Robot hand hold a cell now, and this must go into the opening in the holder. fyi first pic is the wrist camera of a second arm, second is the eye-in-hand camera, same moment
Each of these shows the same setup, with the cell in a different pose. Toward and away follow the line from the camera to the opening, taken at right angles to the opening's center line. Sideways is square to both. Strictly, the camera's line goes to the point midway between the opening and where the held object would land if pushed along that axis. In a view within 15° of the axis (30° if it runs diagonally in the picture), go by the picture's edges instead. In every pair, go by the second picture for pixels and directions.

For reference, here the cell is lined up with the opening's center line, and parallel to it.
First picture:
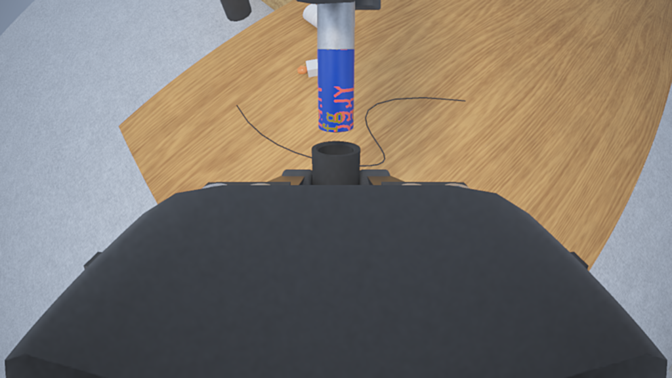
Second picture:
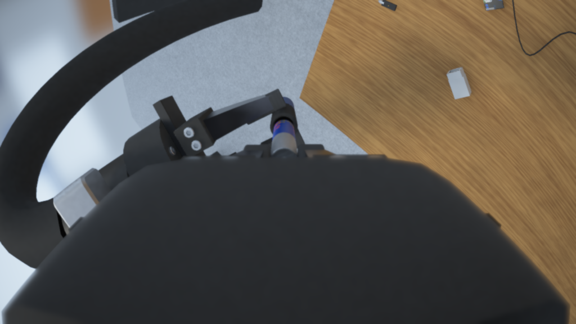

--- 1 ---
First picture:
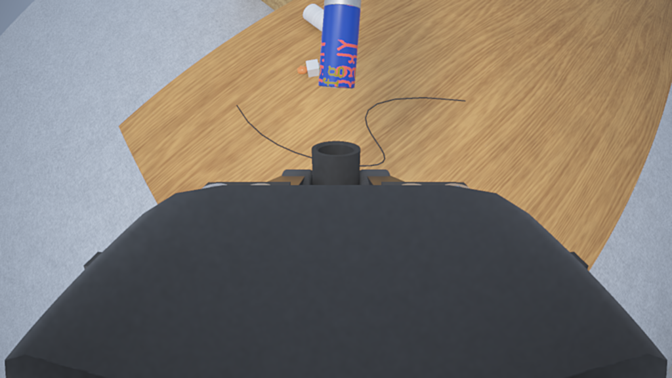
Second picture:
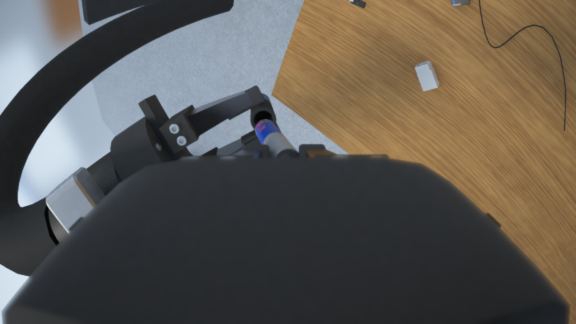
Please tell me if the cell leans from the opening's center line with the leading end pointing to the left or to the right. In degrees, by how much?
Left, 8°
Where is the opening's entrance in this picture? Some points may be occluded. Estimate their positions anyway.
(263, 120)

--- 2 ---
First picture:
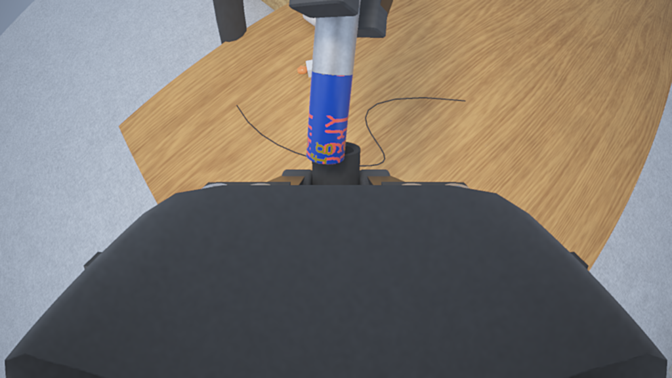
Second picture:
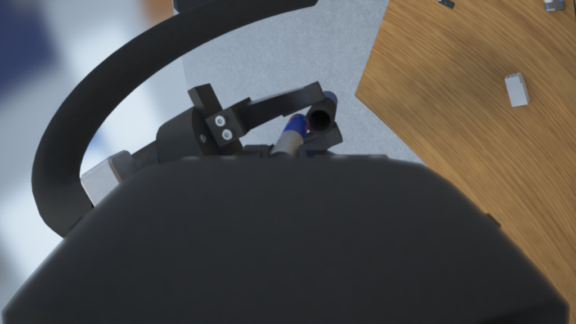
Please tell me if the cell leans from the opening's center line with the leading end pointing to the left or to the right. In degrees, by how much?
Left, 3°
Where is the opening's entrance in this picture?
(319, 120)

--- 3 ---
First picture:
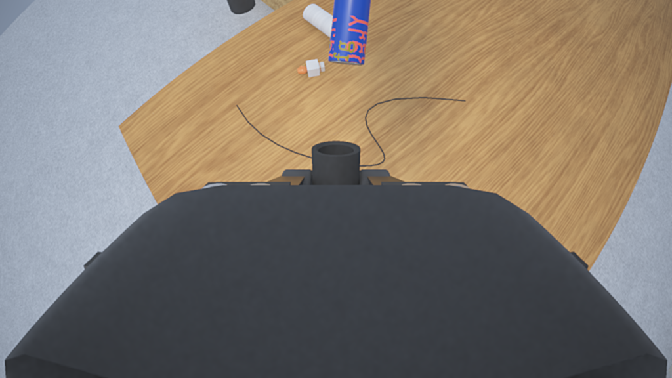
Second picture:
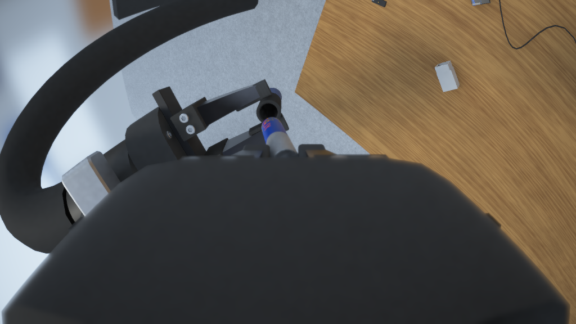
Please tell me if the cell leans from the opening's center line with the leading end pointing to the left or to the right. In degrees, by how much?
Left, 9°
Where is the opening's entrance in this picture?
(268, 112)

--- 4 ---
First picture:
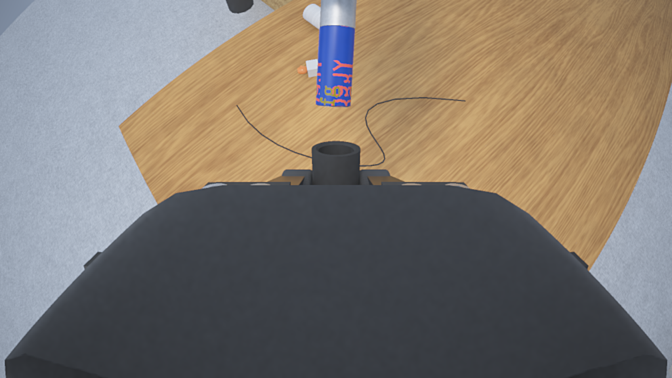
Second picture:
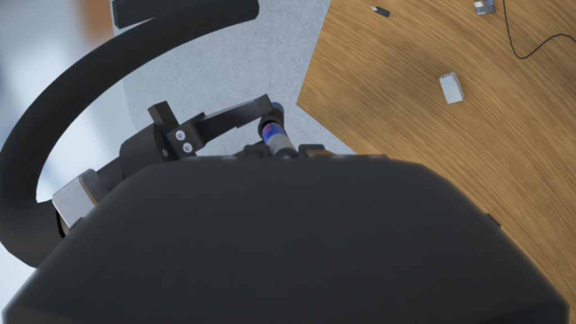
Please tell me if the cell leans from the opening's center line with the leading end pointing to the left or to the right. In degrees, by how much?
Left, 9°
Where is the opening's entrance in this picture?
(270, 129)
